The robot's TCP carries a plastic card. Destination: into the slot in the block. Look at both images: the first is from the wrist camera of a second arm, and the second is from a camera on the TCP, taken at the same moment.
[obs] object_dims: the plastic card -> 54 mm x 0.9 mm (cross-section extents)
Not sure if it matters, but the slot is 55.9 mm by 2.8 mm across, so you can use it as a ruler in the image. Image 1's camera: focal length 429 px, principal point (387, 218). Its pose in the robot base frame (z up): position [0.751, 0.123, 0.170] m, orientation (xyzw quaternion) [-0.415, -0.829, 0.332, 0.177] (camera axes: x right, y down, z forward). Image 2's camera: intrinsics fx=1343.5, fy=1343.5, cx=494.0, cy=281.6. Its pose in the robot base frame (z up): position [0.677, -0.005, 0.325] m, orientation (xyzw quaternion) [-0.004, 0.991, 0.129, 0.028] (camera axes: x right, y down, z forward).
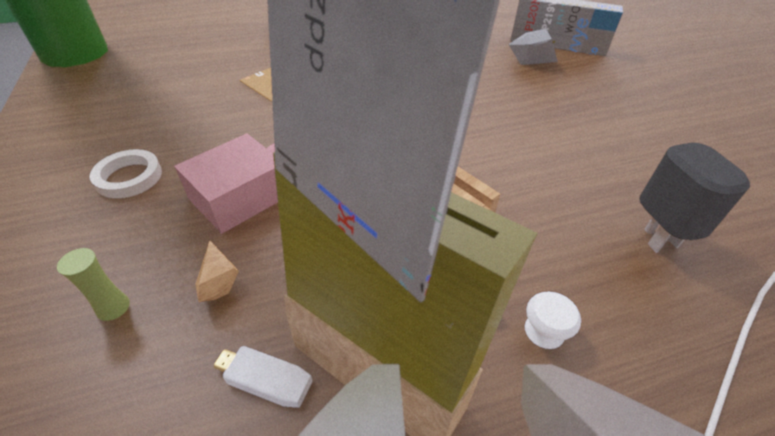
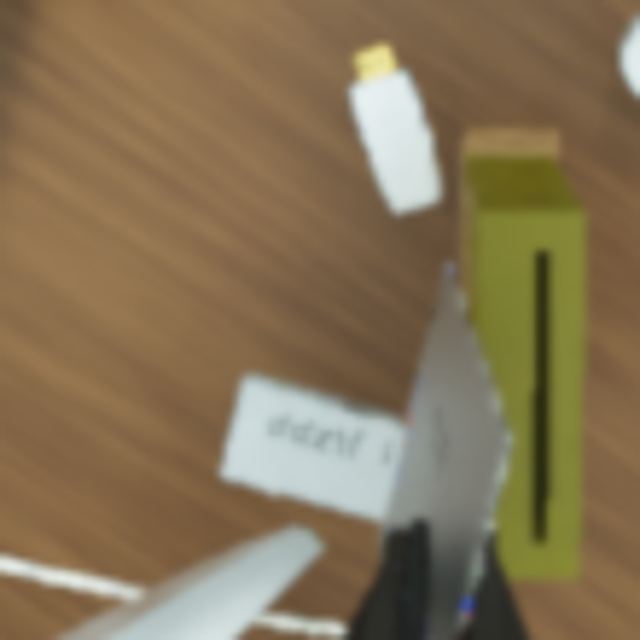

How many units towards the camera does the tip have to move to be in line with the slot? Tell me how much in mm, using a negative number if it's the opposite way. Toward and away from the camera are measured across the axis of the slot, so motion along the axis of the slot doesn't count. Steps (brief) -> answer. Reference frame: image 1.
Image 1: tip at (338, 224), slot at (398, 186)
Image 2: tip at (413, 404), slot at (541, 402)
Let g be the gap along the axis, d the offset away from image 1's camera, and s the offset to the right in image 1
s ≈ -13.8 mm
In image 1 it looks -10.0 mm out along the axis: 0.81 g + 0.59 d + 0.05 s = -10.0
In image 2 it looks -22.2 mm across the axis (right is positive): 0.94 d + 0.35 s = -22.2
Solving: g = 2.0 mm, d = -18.5 mm
So: -18.5

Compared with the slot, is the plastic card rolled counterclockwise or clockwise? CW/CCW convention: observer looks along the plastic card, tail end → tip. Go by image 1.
Clockwise

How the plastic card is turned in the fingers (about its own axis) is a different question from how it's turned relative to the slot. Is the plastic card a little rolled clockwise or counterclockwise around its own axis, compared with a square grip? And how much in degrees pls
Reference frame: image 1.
14 degrees clockwise

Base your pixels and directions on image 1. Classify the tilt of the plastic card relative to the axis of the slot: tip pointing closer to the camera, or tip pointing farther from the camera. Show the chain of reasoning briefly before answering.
Tip at (338, 224)
30 mm back along its center line: (346, 94)
If it were straight, that would be at (340, 97)
The difference has a component of 3.7 px farther from the camera
At about 2.5 px/mm, that's 3.7 / 2.5 = 1.5 mm
Its tail end leans asin(1.5 / 30) = 3° that way, so its tip points closer to the camera
So: Closer

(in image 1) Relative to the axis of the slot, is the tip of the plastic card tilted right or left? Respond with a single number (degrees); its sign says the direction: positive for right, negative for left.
-2

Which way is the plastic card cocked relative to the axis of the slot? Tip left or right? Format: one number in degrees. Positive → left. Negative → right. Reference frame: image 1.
2

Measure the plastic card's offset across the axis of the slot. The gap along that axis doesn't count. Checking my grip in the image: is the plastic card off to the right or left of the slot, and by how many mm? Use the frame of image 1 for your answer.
Left, 13.8 mm

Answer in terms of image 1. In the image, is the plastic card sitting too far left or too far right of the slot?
Left
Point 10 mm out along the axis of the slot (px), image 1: (403, 153)
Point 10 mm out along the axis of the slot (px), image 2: (546, 421)
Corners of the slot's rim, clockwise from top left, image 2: (534, 251), (551, 251), (547, 544), (532, 544)
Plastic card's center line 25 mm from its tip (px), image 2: (422, 457)
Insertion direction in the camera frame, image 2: [-0.06, -0.25, 0.97]
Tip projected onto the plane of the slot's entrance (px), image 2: (413, 401)
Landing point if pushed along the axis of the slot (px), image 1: (338, 230)
